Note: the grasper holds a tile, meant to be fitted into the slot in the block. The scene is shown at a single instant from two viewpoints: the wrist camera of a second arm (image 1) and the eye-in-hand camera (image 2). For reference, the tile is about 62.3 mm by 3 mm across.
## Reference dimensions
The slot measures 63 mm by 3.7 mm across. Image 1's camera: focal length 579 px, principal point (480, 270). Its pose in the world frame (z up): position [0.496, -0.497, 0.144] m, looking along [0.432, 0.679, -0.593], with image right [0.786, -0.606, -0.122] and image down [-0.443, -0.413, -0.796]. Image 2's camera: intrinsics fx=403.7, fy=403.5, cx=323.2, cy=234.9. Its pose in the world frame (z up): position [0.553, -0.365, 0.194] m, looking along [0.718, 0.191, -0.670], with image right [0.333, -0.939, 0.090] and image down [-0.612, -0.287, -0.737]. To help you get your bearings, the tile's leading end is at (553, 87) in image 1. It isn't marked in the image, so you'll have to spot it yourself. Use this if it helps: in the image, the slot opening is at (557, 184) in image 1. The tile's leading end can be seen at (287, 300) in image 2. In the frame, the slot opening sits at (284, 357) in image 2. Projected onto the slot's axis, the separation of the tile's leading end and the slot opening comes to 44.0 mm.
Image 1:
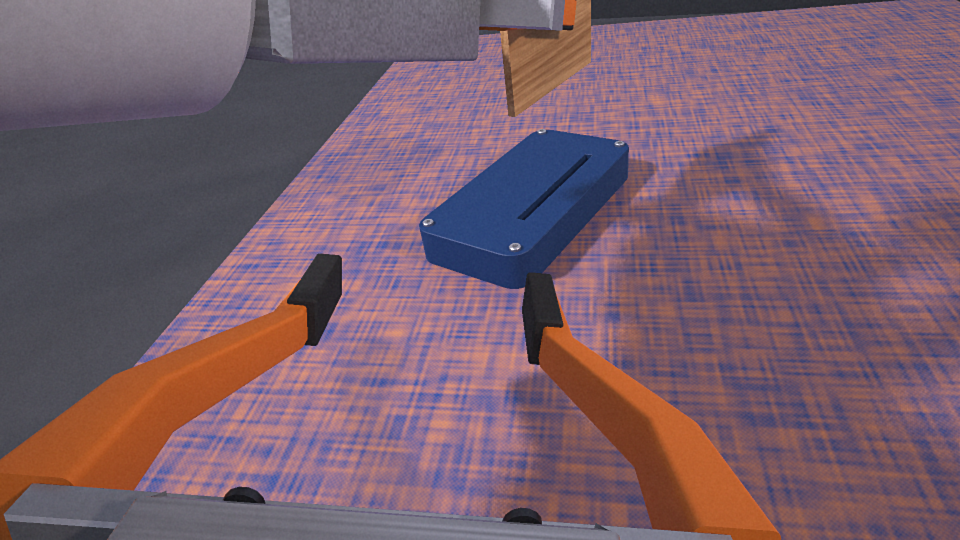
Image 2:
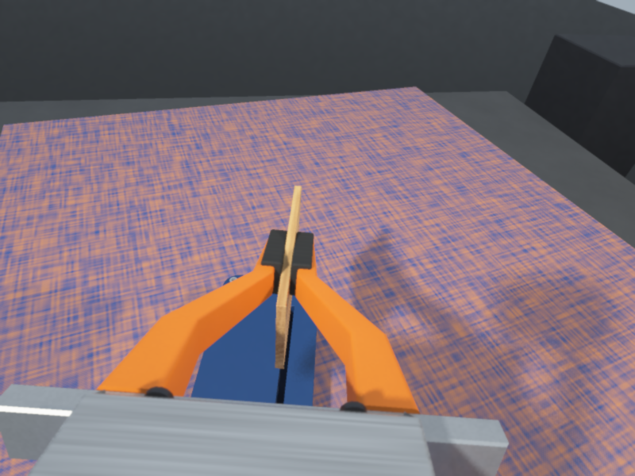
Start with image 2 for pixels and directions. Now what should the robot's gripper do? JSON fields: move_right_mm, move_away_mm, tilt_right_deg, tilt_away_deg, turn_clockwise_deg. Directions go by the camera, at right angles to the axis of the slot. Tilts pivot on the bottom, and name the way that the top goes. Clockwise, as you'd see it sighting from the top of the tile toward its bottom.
{"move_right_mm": -0.1, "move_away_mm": -0.2, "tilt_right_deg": 0, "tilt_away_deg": 0, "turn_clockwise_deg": 0}
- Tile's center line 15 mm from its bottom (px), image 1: (551, 49)
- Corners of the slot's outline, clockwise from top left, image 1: (516, 218), (585, 153), (592, 155), (524, 220)
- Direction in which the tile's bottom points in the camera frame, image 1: [0.12, 0.80, 0.59]
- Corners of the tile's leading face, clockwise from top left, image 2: (291, 248), (297, 248), (283, 369), (275, 368)
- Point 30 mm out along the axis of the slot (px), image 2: (286, 320)
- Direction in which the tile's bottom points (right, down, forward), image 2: [-0.09, 0.74, 0.67]
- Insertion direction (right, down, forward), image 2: [-0.09, 0.74, 0.67]
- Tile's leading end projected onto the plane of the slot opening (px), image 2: (285, 356)
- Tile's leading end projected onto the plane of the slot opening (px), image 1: (557, 184)
